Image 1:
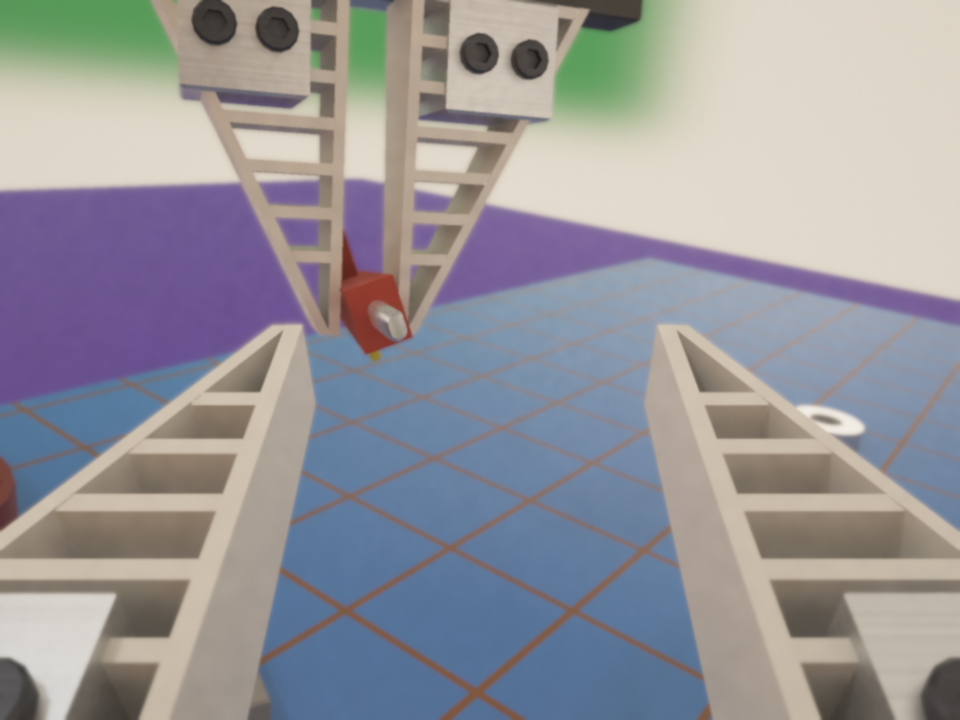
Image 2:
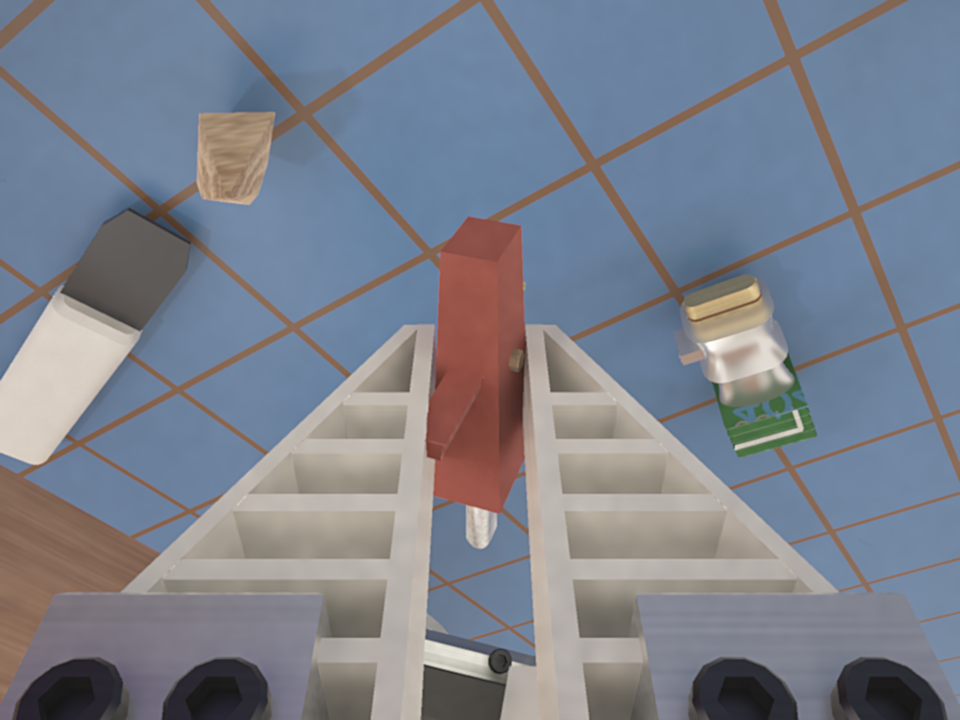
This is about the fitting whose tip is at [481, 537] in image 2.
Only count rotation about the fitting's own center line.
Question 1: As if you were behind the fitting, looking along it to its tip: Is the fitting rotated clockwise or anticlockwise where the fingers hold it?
clockwise

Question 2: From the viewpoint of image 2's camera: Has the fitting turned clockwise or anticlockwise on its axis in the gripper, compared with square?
clockwise
